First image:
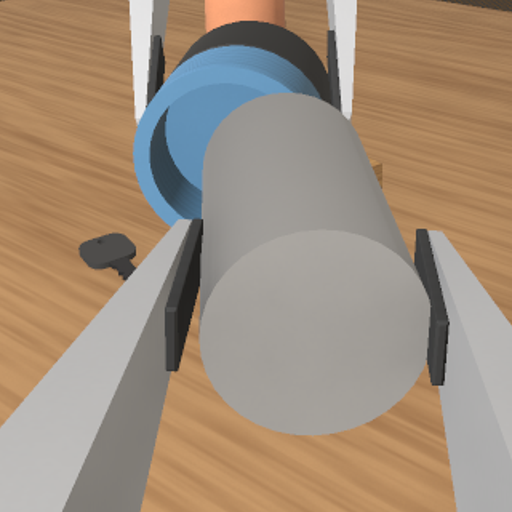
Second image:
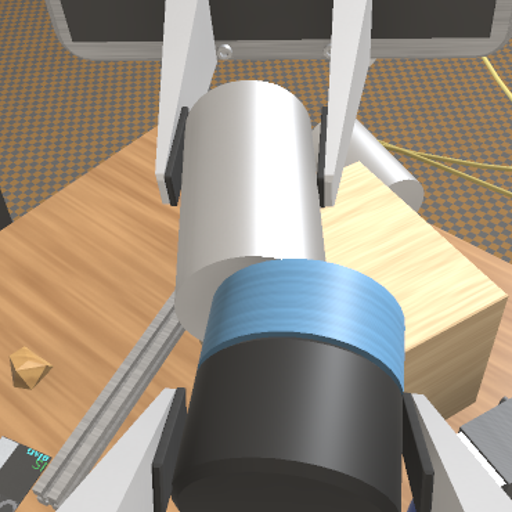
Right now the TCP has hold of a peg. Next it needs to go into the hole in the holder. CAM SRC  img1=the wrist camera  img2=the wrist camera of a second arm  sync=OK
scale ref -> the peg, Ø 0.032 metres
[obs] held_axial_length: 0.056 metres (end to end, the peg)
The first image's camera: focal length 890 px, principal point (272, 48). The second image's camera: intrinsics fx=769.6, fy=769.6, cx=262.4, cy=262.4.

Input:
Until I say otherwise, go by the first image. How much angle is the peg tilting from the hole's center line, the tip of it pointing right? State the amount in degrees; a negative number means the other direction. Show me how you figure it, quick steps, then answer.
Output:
Tip at (284, 169)
50 mm back along its center line: (312, 312)
If it were straight, that would be at (254, 307)
The difference has a component of 57.0 px right
At about 7.06 px/mm, that's 57.0 / 7.06 = 8.1 mm
Its rear end leans asin(8.1 / 50) = 9° that way, so its tip points left
So: -9

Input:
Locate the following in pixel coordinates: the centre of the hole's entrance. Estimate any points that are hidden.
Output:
(228, 160)

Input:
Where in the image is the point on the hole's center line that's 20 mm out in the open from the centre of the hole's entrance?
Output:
(212, 203)

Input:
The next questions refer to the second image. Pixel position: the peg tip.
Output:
(252, 307)

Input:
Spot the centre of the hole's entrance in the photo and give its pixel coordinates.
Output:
(306, 321)

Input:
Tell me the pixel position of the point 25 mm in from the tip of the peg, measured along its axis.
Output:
(250, 220)

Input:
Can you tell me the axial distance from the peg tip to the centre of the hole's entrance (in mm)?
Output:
2.7 mm

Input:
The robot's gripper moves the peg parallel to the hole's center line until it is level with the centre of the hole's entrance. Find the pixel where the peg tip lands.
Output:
(250, 318)

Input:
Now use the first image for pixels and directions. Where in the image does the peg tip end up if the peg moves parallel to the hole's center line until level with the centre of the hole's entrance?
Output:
(285, 164)

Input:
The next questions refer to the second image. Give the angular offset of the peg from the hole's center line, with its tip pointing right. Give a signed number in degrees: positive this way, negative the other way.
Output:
+9
